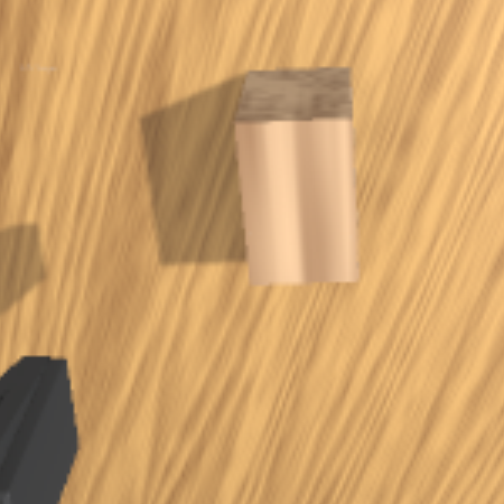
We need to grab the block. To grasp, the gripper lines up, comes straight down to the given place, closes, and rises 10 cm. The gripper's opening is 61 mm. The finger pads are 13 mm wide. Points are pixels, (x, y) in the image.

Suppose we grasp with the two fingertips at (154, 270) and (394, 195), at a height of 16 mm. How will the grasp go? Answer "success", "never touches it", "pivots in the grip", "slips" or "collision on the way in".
success
